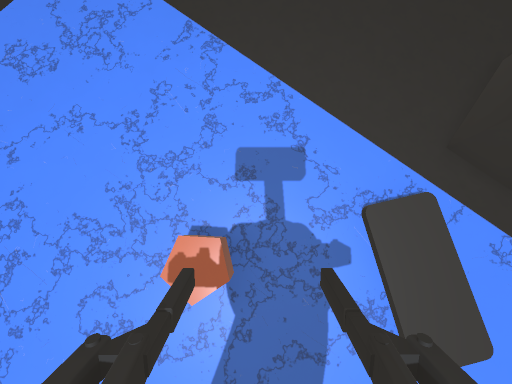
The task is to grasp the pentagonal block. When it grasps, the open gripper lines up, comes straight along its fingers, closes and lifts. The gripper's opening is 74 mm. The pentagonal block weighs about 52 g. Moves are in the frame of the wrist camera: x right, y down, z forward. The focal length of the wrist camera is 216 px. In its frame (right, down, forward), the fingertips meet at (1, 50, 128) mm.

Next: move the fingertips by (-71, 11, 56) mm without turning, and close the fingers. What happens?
A finger hits the pentagonal block on the way in.

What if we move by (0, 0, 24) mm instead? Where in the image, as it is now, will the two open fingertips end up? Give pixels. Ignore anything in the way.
(204, 263) and (310, 263)

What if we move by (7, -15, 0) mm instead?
(206, 252) and (332, 252)

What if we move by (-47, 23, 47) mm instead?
(152, 283) and (244, 283)
